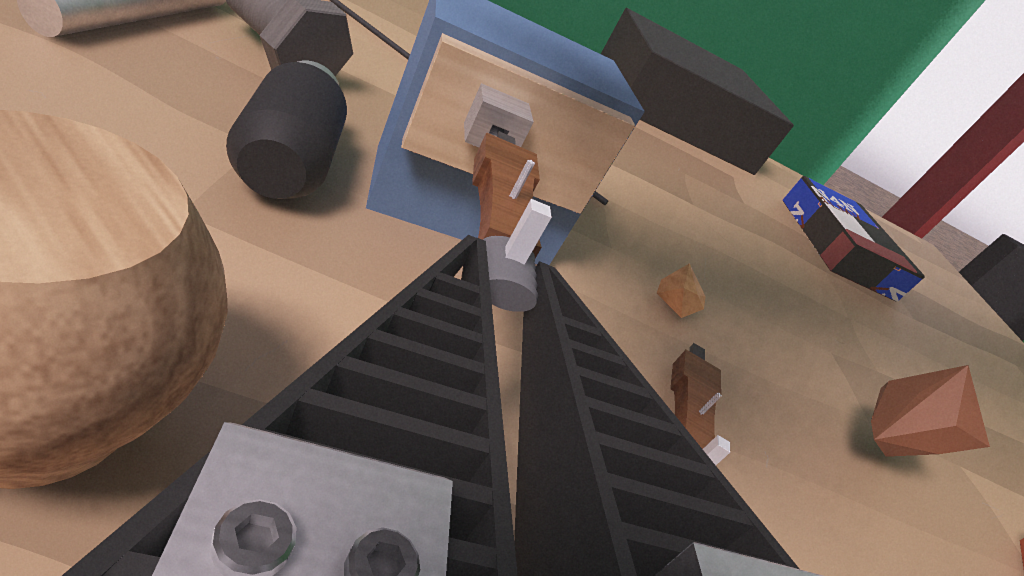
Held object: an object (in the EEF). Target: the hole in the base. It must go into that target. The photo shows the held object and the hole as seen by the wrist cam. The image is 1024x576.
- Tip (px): (505, 138)
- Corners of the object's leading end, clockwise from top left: (498, 130), (515, 137), (511, 145), (495, 138)
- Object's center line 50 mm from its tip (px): (507, 257)
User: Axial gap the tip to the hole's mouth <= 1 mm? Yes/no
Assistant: No
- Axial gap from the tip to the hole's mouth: 3.6 mm
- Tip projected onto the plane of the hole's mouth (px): (503, 131)
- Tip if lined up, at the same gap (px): (500, 138)
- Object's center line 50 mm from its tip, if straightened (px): (526, 270)
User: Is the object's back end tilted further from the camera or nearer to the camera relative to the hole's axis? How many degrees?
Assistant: Nearer, 4°
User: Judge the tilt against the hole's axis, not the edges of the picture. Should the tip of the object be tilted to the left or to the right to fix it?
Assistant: The tip should be tilted to the left.
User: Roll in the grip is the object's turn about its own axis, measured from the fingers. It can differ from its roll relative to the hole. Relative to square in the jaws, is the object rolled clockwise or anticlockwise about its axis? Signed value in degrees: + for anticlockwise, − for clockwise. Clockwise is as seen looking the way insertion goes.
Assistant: 0
